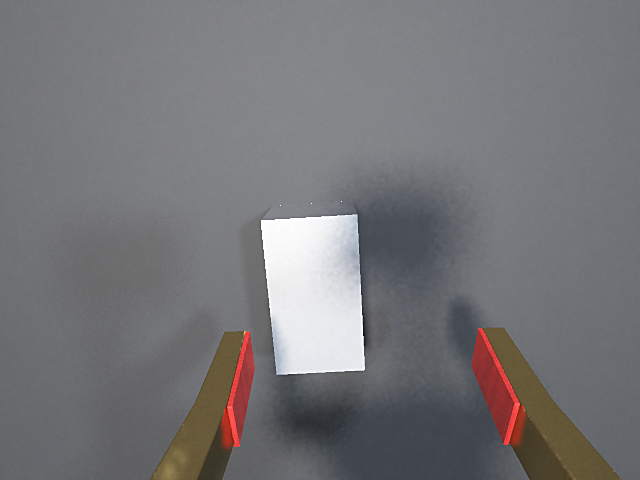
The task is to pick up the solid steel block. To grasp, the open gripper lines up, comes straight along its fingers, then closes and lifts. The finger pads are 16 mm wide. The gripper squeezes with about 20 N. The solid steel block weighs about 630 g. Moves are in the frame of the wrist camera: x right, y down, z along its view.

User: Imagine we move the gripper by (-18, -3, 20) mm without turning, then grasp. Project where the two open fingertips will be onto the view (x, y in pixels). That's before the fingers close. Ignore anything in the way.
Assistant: (212, 327) and (404, 324)

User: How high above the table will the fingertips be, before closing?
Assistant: 44 mm

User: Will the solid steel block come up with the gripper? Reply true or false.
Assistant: false

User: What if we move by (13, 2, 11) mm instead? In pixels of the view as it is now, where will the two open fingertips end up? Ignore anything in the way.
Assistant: (294, 346) and (499, 343)
